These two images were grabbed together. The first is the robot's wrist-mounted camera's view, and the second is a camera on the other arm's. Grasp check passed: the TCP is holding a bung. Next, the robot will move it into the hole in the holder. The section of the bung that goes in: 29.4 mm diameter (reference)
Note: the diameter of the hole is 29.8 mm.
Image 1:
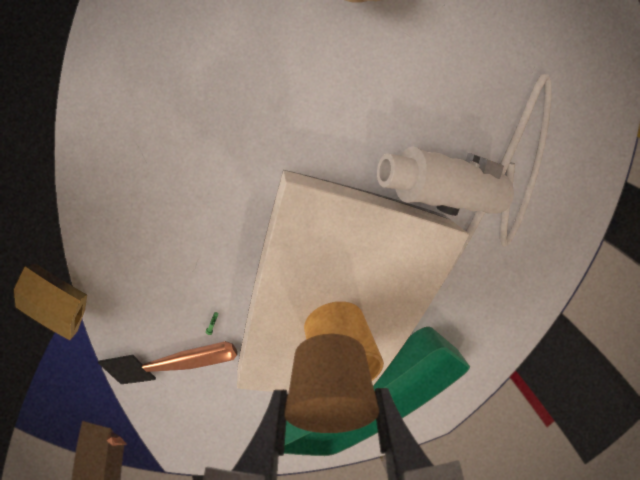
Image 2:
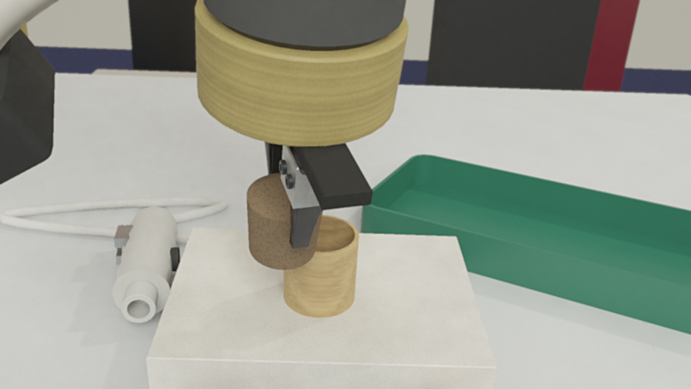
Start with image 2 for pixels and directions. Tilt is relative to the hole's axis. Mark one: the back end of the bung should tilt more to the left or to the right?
left
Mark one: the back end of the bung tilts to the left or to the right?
right
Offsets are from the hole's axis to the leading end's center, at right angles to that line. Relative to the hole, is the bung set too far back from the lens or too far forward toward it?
Too far forward toward the lens, 16 mm.
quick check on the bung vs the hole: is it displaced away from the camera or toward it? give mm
toward the camera, 16 mm
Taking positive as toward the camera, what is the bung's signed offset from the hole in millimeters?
+16 mm
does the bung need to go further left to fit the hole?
no
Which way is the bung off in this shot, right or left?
It's off to the left.
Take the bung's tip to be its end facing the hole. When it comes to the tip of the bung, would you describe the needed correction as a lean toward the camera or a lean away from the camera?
Toward
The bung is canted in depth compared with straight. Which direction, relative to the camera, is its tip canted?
Away from the camera
